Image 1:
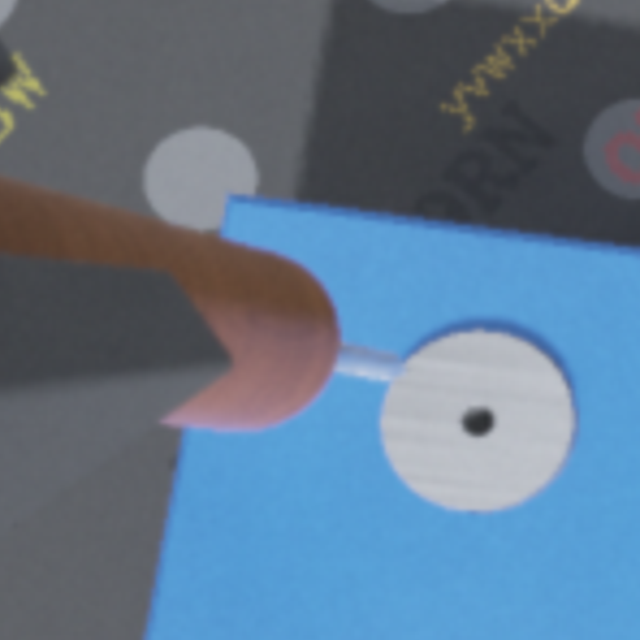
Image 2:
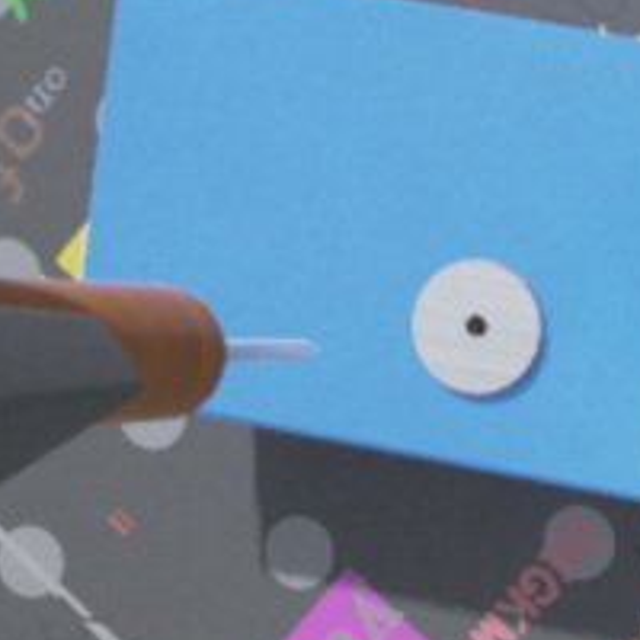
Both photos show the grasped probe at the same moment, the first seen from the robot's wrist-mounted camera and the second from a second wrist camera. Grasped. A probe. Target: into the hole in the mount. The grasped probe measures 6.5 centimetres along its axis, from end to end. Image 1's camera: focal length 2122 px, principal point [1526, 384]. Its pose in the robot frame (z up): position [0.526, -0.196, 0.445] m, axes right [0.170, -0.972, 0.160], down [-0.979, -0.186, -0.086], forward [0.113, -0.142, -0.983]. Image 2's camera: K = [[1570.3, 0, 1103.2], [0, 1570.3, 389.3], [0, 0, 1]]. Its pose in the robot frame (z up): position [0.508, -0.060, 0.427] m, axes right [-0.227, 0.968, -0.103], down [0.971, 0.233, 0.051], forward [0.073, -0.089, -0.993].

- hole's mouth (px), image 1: [477, 420]
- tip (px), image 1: [405, 369]
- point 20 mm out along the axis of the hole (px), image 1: [382, 400]
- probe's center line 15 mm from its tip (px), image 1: [302, 349]
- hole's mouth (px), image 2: [475, 326]
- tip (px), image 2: [318, 348]
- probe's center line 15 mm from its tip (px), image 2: [218, 351]
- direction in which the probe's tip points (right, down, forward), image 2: [0.05, -0.04, 1.00]
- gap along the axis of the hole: 24 mm
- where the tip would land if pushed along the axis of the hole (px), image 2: [452, 343]
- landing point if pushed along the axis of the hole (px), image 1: [513, 397]
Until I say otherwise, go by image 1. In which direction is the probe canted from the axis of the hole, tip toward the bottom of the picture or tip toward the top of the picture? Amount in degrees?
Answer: 2° up
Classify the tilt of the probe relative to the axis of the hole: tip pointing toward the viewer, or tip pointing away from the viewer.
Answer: toward
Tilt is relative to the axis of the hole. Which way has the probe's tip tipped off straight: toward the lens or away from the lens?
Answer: Toward the lens, by 3°.
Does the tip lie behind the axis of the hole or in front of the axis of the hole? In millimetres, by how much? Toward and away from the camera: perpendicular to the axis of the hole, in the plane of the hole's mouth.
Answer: 2 mm in front
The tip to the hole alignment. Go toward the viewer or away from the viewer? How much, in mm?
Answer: 2 mm away
